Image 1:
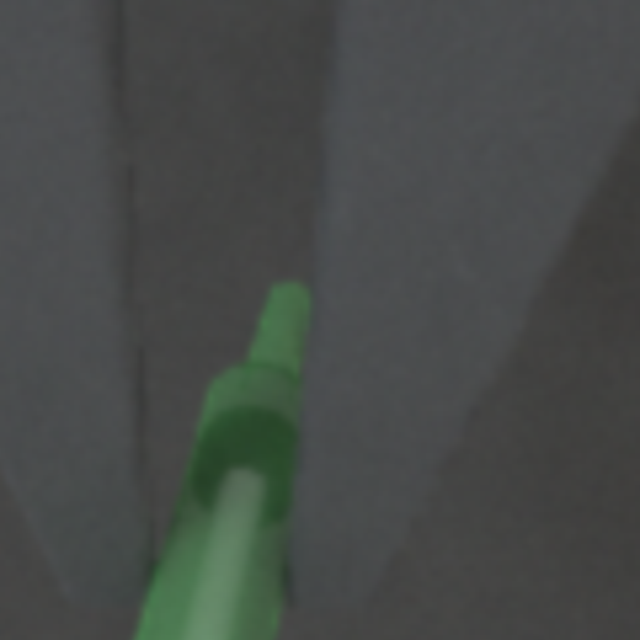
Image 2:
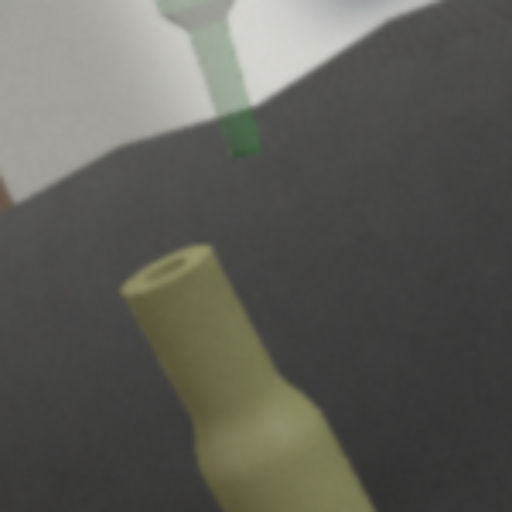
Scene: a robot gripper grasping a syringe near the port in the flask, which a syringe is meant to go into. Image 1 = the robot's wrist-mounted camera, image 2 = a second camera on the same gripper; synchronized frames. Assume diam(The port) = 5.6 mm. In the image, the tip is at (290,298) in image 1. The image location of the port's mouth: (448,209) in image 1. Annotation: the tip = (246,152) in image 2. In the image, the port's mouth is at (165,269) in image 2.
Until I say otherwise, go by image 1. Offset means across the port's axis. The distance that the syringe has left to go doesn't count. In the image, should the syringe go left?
No

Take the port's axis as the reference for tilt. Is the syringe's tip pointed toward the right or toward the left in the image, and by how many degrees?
Toward the right, 8°

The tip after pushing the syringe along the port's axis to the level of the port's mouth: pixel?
(289,263)

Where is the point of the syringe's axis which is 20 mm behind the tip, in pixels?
(263,407)

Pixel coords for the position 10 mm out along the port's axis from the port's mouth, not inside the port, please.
(459,261)

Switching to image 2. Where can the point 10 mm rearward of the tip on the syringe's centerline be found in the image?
(223,78)

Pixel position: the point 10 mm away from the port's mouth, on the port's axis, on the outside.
(127,197)

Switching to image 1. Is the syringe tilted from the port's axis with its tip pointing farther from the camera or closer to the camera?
farther

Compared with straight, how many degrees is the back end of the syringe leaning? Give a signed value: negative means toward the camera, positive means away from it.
-5°

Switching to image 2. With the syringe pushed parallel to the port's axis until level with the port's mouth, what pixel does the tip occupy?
(269,197)

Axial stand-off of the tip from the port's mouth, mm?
6.7 mm

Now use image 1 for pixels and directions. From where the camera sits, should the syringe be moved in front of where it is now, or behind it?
in front

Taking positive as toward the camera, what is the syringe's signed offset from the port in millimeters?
-4.6 mm

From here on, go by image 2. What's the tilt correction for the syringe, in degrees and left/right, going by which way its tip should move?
9° right
